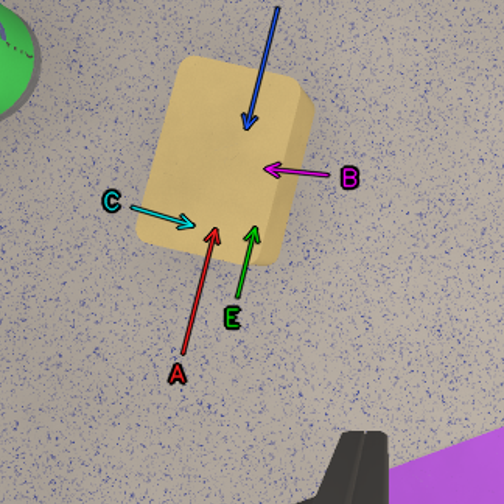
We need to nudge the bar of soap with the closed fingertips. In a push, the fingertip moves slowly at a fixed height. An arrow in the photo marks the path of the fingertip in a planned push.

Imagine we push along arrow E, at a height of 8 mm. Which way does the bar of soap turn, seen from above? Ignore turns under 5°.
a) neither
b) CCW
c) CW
b

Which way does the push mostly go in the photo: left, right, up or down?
up

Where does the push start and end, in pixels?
From (237, 297) to (255, 228)
